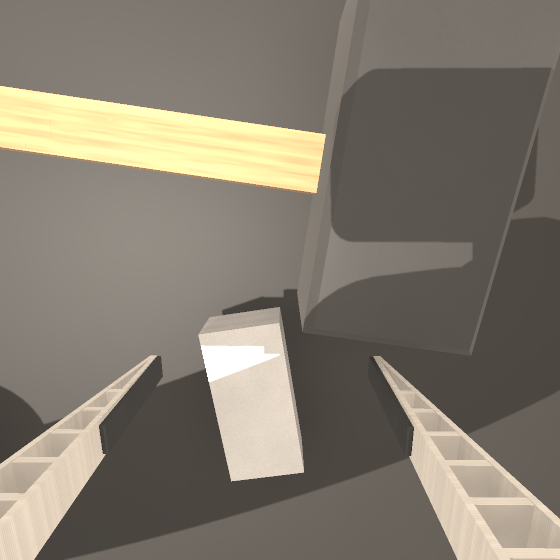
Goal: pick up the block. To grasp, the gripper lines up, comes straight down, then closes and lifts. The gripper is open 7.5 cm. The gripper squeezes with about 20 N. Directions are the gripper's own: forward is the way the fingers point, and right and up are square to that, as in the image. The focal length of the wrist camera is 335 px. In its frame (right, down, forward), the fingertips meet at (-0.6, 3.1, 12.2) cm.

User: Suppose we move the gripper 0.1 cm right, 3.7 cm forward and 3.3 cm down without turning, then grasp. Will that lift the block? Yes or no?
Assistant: Yes
